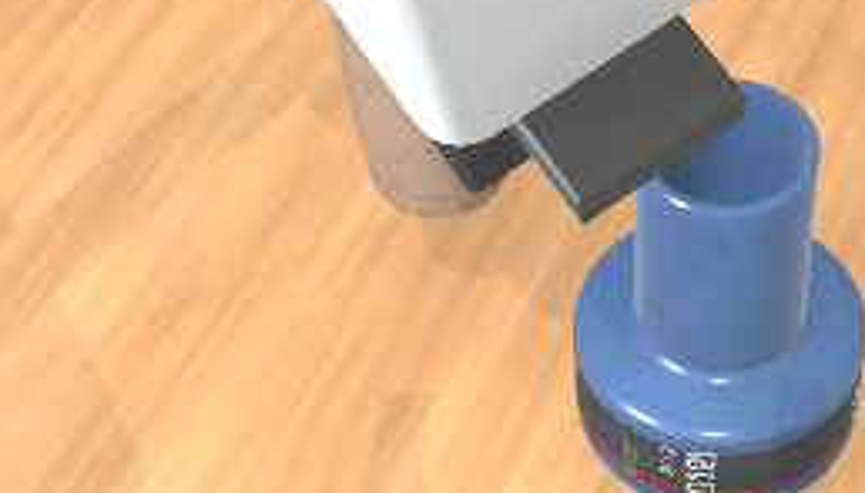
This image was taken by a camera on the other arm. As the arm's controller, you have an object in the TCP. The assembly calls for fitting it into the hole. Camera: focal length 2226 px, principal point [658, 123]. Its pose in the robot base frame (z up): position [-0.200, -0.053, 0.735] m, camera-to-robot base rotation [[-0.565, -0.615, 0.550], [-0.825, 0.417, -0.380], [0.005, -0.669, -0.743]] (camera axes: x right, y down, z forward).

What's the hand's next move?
Swing the object's tail end 3° away from the camera, pivoting on its tip. Move the object 43 mm right and 4 mm away from the camera. Then slide it straight in.
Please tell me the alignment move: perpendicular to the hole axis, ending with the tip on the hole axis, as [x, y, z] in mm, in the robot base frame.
[-19.2, -38.4, 0.0]
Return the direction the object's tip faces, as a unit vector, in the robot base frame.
[0.04, -0.02, -1.00]
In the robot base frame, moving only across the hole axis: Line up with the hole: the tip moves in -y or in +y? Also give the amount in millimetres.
-y, 38 mm
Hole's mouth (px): [727, 143]
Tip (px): [439, 164]
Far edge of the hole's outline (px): [722, 84]
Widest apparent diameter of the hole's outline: 162 px
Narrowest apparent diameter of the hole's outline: 121 px
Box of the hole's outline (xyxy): [646, 84, 808, 205]
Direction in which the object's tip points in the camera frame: [-0.01, 0.63, 0.77]
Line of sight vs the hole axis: 42°
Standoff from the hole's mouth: 2 mm
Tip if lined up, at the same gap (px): [727, 135]
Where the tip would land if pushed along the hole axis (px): [440, 172]
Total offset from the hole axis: 43 mm
